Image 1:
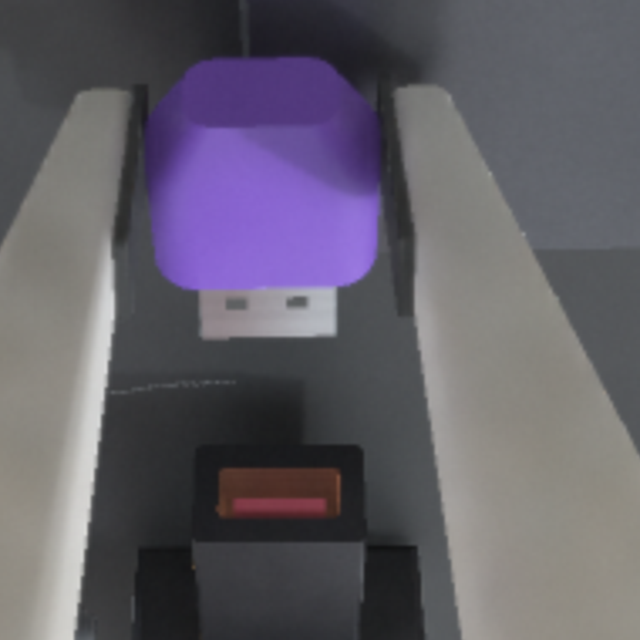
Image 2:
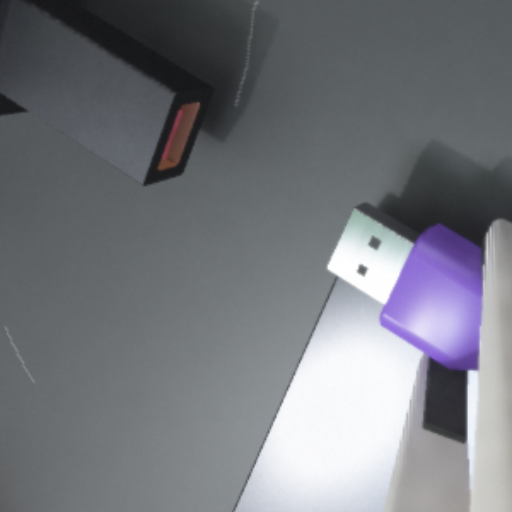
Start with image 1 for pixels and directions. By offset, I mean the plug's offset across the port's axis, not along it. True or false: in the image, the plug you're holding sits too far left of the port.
True
